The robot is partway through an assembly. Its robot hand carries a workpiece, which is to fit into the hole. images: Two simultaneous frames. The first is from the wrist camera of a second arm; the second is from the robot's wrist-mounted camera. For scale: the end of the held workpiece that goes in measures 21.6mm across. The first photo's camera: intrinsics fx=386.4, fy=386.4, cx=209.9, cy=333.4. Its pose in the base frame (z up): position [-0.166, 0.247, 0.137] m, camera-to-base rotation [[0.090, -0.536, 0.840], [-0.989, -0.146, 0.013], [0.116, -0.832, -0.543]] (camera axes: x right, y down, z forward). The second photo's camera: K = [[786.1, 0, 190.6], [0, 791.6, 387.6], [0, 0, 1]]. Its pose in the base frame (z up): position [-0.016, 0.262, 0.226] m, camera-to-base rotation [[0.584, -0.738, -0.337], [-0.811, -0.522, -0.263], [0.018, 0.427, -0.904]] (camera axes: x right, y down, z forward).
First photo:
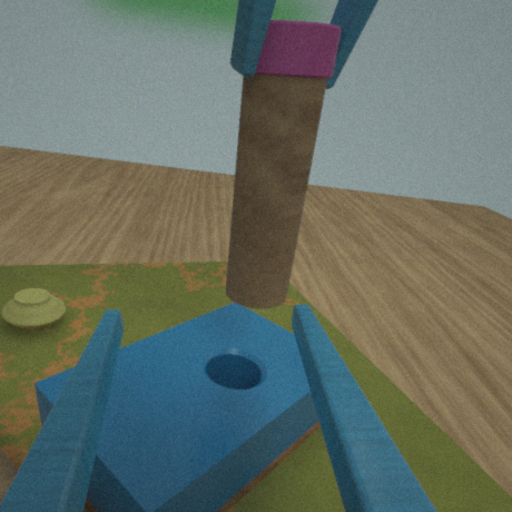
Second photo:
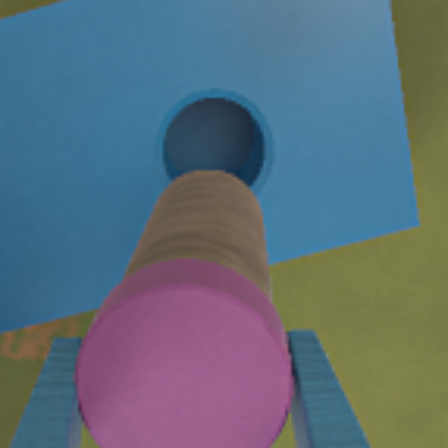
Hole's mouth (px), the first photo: x=234, y=367
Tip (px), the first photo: x=255, y=293
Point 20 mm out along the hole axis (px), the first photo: x=241, y=327
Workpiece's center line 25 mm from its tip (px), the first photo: x=265, y=223
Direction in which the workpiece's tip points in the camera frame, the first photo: [-0.05, 0.82, 0.57]
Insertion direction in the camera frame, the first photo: [-0.12, 0.83, 0.54]
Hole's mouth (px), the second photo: x=214, y=153
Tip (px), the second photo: x=207, y=227
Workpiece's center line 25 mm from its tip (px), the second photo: x=201, y=263
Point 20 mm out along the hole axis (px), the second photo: x=218, y=168
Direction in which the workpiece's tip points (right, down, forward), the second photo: [0.06, -0.42, 0.91]
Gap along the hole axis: 39.9 mm
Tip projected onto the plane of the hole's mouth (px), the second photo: x=201, y=186
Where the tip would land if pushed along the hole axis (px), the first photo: x=238, y=379
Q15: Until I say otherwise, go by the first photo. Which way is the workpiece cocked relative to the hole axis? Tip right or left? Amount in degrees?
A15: Right, 3°
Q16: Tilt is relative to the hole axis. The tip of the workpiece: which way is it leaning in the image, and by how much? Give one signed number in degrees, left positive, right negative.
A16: -3°
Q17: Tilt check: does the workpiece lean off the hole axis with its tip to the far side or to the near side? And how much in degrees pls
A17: Far side, 3°
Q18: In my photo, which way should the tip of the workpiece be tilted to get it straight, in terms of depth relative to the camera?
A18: Toward the camera
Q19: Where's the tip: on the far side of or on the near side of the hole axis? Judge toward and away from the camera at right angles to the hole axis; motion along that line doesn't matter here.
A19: Near side
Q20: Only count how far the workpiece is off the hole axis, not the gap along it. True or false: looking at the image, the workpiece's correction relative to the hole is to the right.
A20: False
